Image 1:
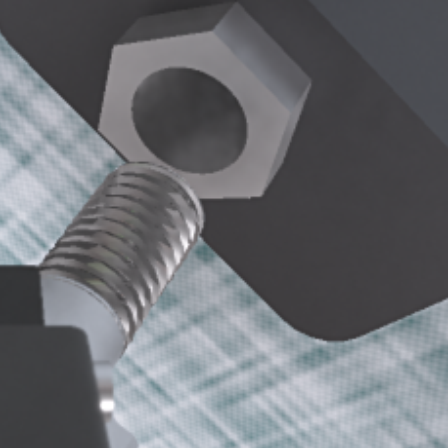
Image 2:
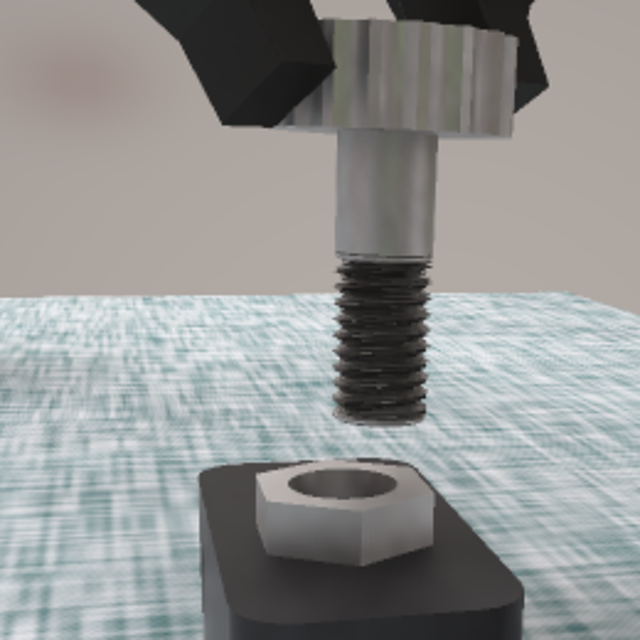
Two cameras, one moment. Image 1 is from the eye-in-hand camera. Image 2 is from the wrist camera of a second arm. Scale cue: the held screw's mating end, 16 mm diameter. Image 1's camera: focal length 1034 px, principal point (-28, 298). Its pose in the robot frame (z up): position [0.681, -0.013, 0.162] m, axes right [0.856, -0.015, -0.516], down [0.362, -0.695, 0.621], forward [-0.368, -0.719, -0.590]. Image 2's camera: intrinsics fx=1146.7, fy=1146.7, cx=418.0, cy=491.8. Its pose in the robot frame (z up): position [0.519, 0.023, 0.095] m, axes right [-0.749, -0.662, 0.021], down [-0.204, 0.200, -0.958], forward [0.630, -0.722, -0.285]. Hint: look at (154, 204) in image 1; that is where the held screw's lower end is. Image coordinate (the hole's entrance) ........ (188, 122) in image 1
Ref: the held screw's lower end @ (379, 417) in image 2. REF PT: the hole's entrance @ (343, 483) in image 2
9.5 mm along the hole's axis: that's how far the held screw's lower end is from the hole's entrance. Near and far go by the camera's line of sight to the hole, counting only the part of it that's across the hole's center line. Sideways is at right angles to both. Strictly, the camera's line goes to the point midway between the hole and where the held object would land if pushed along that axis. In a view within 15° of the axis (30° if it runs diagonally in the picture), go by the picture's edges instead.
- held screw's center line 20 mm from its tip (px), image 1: (91, 292)
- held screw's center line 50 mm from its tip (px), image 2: (388, 94)
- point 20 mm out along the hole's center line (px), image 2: (343, 359)
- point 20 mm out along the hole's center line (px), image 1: (128, 201)
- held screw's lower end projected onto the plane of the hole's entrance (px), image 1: (180, 168)

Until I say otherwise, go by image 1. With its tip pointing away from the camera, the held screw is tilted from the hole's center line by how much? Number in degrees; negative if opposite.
-1.3
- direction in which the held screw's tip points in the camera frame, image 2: [-0.04, 0.96, 0.27]

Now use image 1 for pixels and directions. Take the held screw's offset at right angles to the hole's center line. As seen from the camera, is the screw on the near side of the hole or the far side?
far

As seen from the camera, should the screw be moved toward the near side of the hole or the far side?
near
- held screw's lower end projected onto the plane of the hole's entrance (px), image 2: (378, 473)
